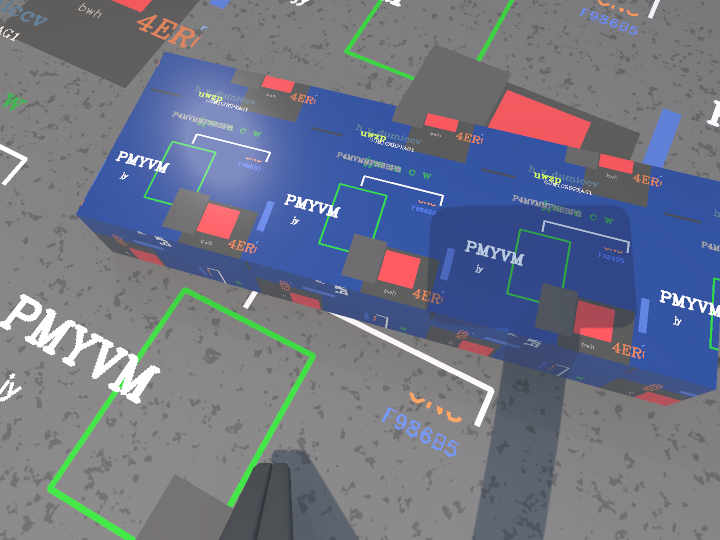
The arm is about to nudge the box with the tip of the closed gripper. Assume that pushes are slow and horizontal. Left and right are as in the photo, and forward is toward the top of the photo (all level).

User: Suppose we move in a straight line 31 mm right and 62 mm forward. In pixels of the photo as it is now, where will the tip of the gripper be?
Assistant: (390, 246)

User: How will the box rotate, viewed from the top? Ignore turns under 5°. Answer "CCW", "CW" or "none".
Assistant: none
